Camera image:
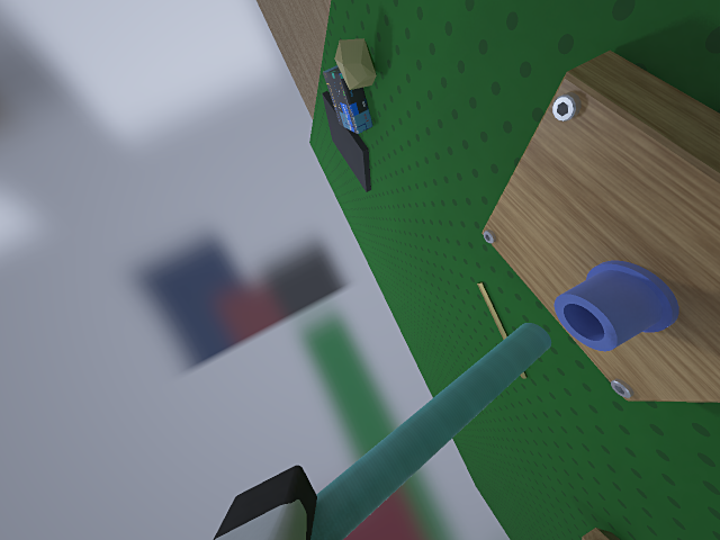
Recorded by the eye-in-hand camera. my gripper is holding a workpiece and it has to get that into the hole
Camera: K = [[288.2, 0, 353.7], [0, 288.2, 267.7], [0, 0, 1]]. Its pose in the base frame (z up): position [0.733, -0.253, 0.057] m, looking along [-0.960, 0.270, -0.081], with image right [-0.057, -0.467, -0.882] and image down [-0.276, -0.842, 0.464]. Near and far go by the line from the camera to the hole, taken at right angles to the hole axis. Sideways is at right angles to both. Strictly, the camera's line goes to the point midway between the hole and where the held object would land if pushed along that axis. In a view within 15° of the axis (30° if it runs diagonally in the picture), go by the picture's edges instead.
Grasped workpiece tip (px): (535, 336)
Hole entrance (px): (582, 322)
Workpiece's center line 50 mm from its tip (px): (406, 448)
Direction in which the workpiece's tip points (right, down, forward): [0.82, -0.42, 0.38]
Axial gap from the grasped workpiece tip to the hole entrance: 12.3 mm
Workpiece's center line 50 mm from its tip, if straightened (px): (386, 422)
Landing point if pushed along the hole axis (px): (569, 316)
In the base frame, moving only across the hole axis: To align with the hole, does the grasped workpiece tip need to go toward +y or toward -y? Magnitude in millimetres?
-y, 2.3 mm
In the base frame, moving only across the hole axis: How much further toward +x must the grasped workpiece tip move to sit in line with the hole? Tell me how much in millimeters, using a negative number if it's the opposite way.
3.3
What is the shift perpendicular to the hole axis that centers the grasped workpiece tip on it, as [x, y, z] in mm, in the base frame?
[3.3, -2.3, 0.0]
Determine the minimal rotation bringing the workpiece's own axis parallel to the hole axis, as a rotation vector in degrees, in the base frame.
[-4, -17, 0]
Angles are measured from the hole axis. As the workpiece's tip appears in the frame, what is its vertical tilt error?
Tip tilted up
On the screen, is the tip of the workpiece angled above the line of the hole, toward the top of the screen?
Yes
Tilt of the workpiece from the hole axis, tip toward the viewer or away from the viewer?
Away
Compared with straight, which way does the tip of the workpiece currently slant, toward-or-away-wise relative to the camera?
Away from the camera
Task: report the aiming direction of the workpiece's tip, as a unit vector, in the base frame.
[-0.29, 0.07, -0.95]
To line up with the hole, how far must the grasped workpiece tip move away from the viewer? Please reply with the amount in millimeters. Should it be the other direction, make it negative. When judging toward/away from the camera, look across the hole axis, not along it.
-2.7
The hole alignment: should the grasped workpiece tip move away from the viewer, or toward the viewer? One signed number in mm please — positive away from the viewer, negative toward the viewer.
-2.7
